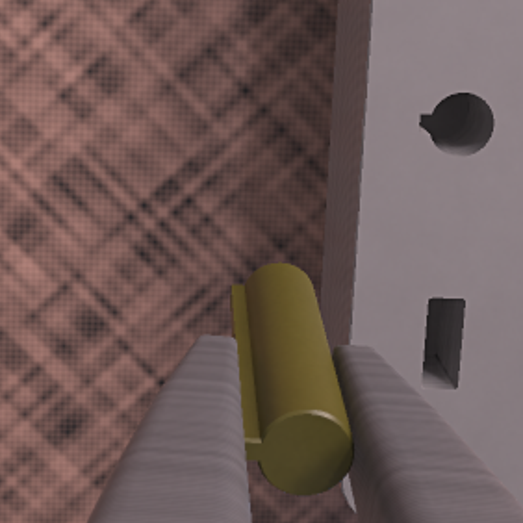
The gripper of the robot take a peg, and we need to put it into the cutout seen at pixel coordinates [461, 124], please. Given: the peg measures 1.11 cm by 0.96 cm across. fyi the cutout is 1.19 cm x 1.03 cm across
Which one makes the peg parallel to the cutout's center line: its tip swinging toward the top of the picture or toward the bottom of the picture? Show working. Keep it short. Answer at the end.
Tip at (278, 295)
30 mm back along its center line: (300, 424)
If it were straight, that would be at (311, 409)
The difference has a component of 15.1 px toward the bottom of the picture
At about 8.99 px/mm, that's 15.1 / 8.99 = 1.7 mm
Its back end leans asin(1.7 / 30) = 3° that way, so its tip points toward the top of the picture
Final answer: Down

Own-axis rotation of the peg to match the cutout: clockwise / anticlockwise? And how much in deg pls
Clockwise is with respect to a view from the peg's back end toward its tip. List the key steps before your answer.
Across its tip, its midline runs from (236, 292) to (319, 298)
Matched to the cutout, that would run from (236, 294) to (319, 296)
So it's rolled about 3° clockwise
Final answer: Anticlockwise, 3°

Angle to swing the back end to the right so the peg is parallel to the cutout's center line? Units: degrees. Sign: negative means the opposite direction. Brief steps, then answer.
Tip at (278, 295)
30 mm back along its center line: (300, 424)
If it were straight, that would be at (311, 409)
The difference has a component of 10.5 px to the left
At about 9.69 px/mm, that's 10.5 / 9.69 = 1.1 mm
Its back end leans asin(1.1 / 30) = 2° that way, so its tip points to the right
Final answer: +2

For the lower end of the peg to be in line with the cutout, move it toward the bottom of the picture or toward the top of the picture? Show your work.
Tip at (278, 295), cutout at (461, 124)
Gap along the axis ≈ 24.7 mm
Pushed straight in, it lands at (260, 234)
Its miss has a component of 106.8 px toward the bottom of the picture
Scale that way ≈ 6.16 px/mm
Offset = 106.8 / 6.16 = 17.3 mm
Final answer: Up
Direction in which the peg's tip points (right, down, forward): [-0.02, -0.24, 0.97]
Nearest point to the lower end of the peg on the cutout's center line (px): (518, 165)
